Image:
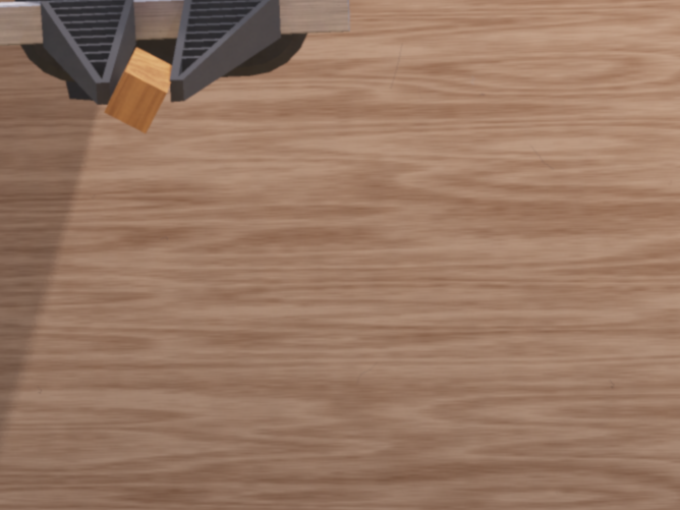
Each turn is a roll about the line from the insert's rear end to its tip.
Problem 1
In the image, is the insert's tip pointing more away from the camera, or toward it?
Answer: Toward
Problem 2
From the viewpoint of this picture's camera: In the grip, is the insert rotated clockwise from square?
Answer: Yes
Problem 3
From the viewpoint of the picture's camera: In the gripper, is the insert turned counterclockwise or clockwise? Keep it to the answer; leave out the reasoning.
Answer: Clockwise
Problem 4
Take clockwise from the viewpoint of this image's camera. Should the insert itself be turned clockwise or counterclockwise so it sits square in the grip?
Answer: Counterclockwise
